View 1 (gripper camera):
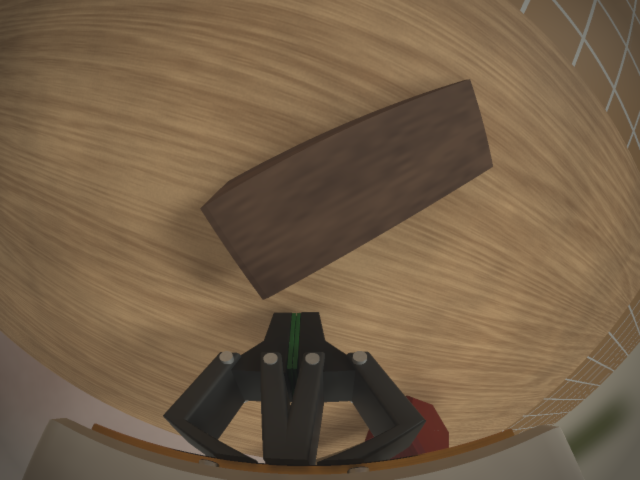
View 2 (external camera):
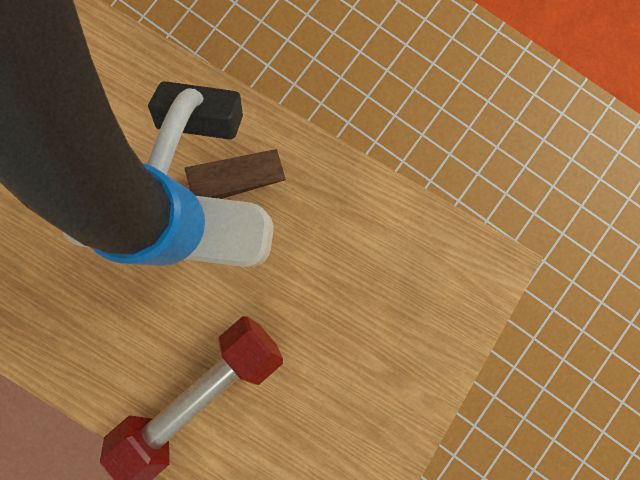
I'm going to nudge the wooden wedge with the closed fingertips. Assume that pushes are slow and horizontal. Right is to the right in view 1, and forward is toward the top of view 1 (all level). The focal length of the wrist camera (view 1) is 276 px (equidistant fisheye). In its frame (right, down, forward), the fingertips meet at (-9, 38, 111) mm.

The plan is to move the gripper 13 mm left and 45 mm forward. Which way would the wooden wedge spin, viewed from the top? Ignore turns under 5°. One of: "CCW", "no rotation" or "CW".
CW

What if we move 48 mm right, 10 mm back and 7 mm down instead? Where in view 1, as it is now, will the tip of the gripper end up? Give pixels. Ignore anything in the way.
(400, 330)

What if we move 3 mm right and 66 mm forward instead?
(300, 169)

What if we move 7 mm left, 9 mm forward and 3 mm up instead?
(279, 319)
